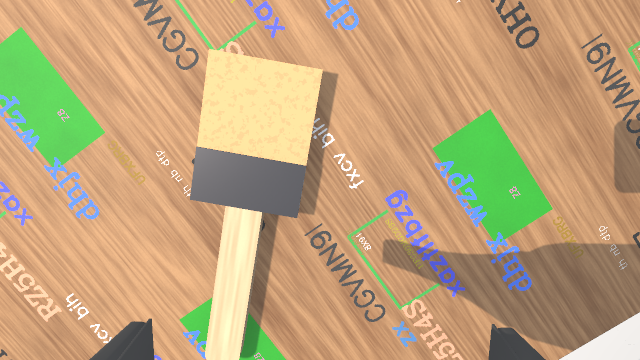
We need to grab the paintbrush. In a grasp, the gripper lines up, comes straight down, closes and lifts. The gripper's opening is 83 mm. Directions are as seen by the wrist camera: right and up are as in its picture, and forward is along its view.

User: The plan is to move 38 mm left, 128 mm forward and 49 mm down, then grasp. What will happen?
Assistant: It's held firmly, and lifts cleanly.

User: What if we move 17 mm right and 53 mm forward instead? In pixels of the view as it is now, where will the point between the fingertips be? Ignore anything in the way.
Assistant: (366, 291)
